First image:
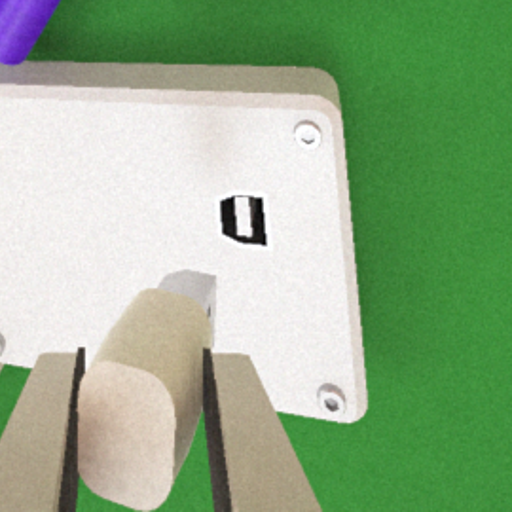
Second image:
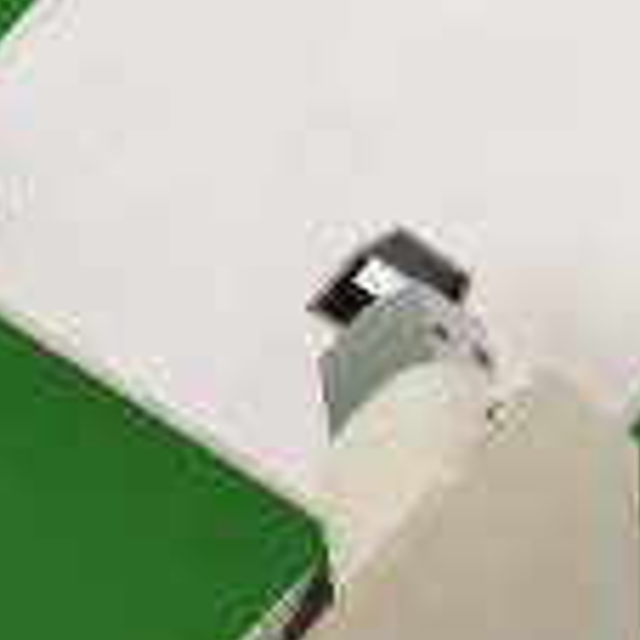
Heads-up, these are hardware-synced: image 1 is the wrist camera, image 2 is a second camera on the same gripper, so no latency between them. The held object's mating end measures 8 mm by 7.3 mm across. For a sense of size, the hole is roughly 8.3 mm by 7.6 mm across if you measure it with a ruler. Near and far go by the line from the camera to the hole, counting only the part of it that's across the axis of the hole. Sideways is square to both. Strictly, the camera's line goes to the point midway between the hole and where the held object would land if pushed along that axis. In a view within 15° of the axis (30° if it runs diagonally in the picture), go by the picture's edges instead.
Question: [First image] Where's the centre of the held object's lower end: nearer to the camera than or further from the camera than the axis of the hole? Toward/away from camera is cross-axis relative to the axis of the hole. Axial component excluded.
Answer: Further

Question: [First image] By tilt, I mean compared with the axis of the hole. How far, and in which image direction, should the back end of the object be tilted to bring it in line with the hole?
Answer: 6° to the right

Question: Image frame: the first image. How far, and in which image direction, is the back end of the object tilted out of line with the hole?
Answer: 6° to the left

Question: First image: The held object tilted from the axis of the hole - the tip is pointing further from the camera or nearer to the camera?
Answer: Further

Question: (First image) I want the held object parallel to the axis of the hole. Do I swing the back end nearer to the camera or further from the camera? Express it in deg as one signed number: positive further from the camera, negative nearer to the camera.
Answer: 17

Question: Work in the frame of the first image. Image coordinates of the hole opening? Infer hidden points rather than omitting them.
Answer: [242, 219]

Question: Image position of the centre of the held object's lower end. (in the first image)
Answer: [190, 302]

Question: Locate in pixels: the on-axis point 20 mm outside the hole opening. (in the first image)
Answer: [227, 314]

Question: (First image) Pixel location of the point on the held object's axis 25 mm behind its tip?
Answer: [136, 407]

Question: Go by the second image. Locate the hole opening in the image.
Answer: [398, 297]

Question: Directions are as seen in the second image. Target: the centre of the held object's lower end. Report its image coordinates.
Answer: [408, 341]

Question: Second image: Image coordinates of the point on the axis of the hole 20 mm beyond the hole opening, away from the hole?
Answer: [349, 415]

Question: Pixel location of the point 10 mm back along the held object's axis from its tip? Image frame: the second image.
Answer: [428, 430]

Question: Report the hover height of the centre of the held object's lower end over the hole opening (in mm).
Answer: 18.8 mm

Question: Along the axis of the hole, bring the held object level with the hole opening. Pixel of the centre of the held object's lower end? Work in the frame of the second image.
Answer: [446, 240]

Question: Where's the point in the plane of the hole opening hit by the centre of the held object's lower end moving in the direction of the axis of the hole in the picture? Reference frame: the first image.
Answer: [210, 216]

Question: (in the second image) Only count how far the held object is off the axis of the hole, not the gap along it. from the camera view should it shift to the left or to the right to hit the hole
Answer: to the left
